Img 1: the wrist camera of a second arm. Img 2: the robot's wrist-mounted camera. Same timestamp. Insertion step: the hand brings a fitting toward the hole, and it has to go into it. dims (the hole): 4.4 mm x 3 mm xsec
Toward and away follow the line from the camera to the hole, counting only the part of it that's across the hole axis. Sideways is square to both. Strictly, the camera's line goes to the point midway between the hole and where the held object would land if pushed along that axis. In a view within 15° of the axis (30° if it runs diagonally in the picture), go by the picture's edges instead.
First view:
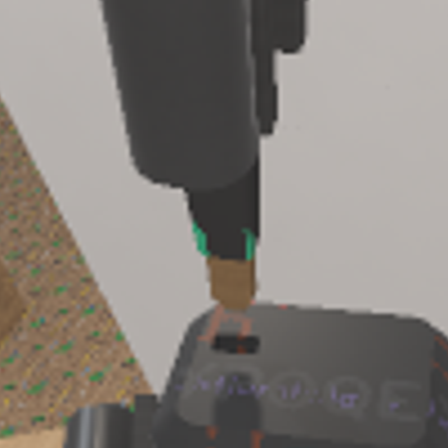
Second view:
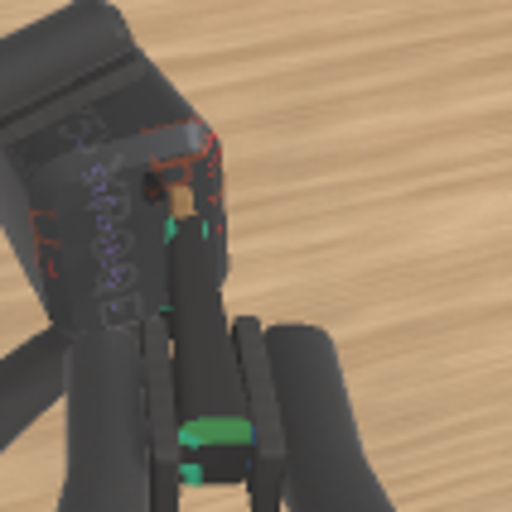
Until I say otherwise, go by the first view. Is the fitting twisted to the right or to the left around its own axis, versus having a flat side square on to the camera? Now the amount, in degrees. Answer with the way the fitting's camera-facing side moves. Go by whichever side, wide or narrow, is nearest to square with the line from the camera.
Can't tell exactly from this view: somewhere between 38 deg left and 4 deg right. I'd look again from closer, or from another side.
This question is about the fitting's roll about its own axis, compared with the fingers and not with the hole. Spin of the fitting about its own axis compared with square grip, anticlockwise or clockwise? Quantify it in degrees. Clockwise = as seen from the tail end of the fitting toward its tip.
Hard to tell from this view: somewhere between 21 deg clockwise and 13 deg anticlockwise. A closer look or another angle would help.
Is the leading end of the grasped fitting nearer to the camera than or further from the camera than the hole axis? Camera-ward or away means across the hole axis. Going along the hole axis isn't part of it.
Further
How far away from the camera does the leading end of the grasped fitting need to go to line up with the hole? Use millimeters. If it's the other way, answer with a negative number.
-1.8
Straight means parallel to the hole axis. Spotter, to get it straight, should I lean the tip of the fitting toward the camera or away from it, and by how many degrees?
Toward the camera, 16°
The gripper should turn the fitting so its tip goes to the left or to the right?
So the tip goes to the left.
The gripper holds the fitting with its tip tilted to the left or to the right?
The tip is tilted to the right.
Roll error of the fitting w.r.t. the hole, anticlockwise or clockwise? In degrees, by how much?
Hard to tell from this view: probably between 27 deg clockwise and 6 deg anticlockwise. A closer look or another angle would help.
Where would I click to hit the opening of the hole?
[235, 343]
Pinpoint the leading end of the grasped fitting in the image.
[235, 305]
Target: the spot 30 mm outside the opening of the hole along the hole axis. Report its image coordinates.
[229, 22]
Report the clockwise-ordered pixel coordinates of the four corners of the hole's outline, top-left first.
[215, 332], [262, 336], [256, 355], [208, 351]
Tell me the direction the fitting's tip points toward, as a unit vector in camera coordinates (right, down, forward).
[0.09, 0.54, 0.84]
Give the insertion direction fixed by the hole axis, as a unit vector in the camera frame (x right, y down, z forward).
[0.03, 0.76, 0.65]
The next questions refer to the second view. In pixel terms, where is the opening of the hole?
[154, 187]
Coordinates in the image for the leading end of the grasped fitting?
[178, 193]
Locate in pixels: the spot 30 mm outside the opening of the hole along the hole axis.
[262, 333]
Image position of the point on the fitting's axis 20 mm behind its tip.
[193, 298]
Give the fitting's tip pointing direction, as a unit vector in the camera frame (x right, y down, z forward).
[-0.03, -0.63, 0.77]
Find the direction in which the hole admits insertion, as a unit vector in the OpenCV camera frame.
[-0.32, -0.58, 0.75]
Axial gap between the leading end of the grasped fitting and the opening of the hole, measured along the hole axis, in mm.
3.0 mm
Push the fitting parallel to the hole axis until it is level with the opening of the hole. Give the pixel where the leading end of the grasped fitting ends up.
[169, 181]
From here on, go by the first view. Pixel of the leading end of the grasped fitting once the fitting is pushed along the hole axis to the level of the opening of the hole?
[236, 332]
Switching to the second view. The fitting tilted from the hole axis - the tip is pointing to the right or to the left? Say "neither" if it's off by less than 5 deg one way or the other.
Right
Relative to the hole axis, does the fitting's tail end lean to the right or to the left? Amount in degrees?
15 deg left
